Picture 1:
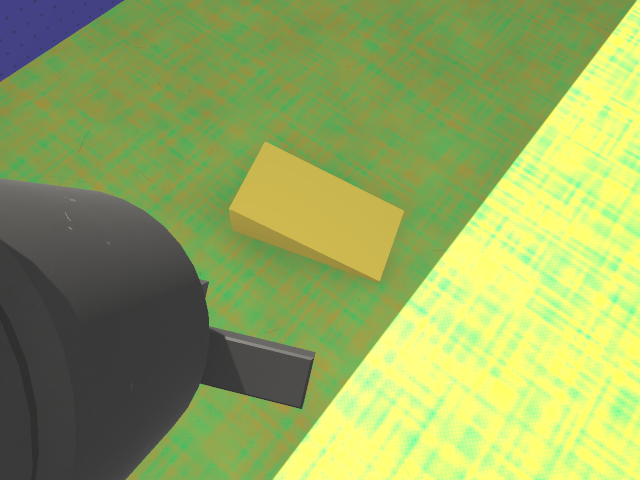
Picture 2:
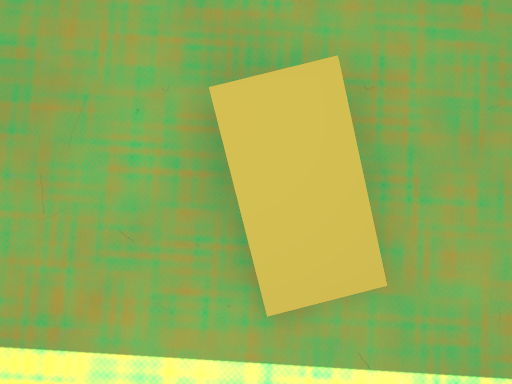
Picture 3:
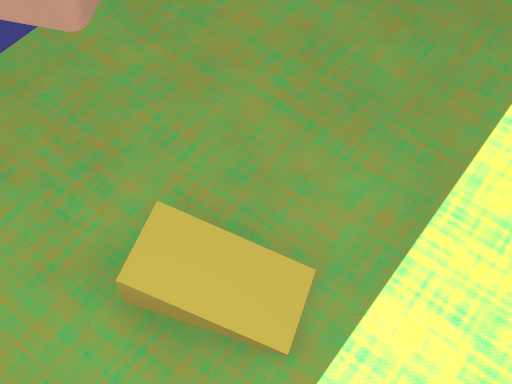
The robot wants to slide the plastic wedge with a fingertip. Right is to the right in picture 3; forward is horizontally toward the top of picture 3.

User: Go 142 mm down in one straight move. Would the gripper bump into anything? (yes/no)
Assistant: yes
